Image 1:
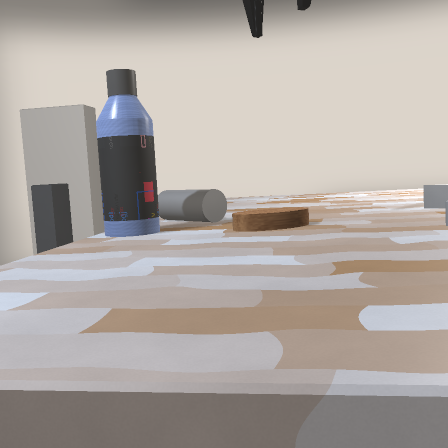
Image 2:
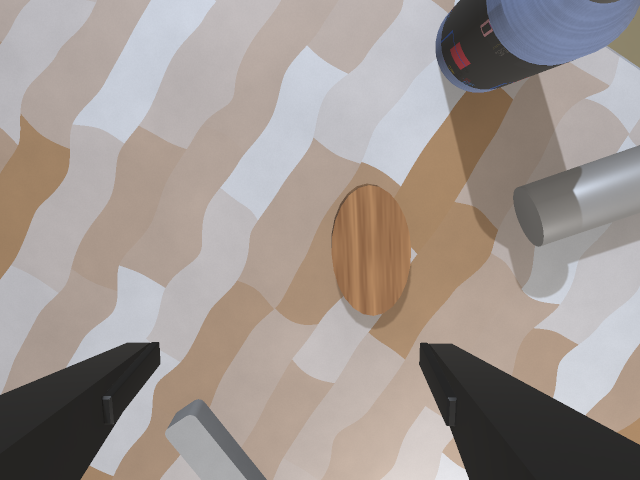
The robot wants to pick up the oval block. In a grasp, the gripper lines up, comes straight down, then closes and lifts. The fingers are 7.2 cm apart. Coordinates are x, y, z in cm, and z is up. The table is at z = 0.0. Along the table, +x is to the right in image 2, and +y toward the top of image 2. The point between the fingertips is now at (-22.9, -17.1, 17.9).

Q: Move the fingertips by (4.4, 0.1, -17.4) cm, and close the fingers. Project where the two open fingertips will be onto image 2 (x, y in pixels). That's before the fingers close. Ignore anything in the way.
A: (323, 240) and (438, 240)

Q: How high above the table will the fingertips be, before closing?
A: 0.5 cm

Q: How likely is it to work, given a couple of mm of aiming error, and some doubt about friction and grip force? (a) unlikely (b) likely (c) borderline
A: b
